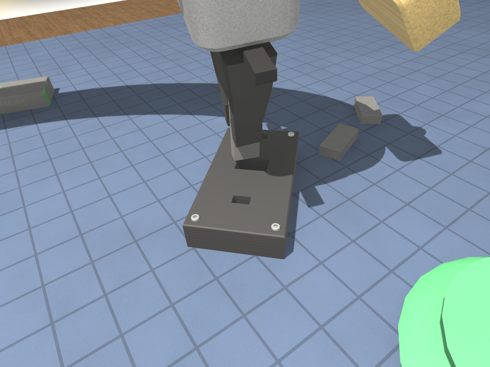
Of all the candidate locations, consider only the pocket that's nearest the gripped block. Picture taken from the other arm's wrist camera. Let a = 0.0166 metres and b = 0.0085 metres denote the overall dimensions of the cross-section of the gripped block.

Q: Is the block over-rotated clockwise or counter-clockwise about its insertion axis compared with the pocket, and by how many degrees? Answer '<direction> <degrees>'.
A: counter-clockwise 26

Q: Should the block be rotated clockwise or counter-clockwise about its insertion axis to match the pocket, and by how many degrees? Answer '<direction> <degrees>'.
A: clockwise 26

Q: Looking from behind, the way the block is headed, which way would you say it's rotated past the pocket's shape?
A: Counterclockwise.

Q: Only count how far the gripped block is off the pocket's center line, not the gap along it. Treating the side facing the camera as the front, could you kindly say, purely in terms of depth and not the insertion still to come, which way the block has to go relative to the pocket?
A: Toward the front

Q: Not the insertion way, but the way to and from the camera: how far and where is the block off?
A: 3.0 mm too far from the camera

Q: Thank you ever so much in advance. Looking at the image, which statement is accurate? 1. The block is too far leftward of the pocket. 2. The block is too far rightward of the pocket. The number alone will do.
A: 1
